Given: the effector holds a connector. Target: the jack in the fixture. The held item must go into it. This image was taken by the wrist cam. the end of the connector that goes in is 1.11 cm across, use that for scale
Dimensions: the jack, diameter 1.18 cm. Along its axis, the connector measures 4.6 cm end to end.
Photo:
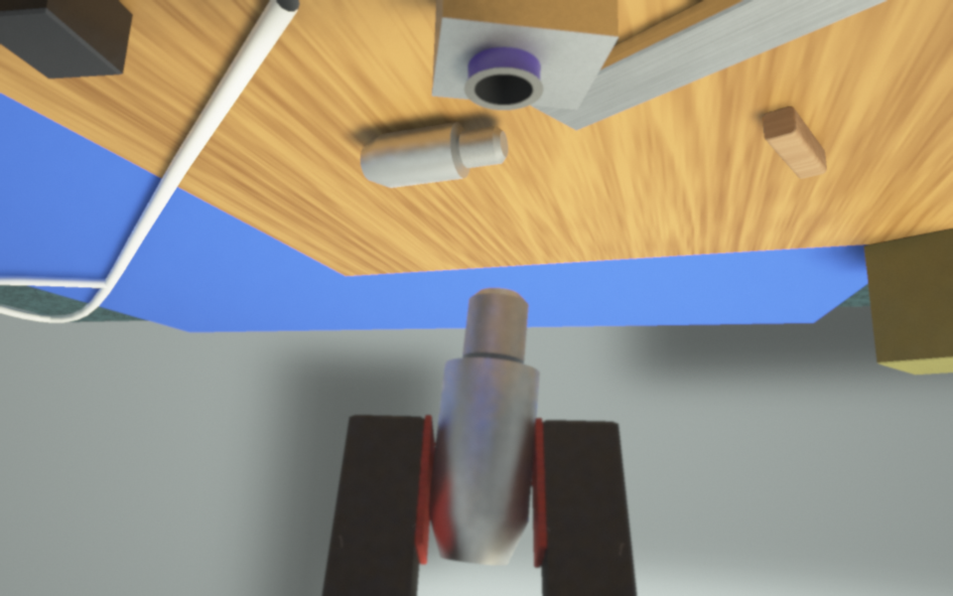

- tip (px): (499, 294)
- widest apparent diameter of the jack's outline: 59 px
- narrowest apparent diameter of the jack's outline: 32 px
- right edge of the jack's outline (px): (533, 90)
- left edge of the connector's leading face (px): (478, 292)
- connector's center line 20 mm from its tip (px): (488, 402)
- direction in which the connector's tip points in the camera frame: [0.10, -0.95, 0.30]
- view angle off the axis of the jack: 59 degrees
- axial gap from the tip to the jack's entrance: 42.2 mm
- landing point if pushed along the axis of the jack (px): (503, 88)
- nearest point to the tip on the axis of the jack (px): (500, 295)
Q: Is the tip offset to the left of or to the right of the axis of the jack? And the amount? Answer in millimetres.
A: 0.1 mm left
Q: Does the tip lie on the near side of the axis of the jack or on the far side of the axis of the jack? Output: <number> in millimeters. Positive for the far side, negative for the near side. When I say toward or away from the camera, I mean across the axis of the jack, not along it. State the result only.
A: -0.8
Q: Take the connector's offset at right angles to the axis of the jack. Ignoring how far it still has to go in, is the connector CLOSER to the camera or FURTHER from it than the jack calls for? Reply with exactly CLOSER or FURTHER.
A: CLOSER
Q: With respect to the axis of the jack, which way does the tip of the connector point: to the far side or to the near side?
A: far side
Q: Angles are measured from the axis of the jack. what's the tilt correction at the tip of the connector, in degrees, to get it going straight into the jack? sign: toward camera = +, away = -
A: +5°
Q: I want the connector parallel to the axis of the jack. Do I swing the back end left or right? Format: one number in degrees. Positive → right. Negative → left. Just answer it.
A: 4
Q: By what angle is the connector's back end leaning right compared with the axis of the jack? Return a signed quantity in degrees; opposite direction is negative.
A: -4
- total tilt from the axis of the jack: 6 degrees
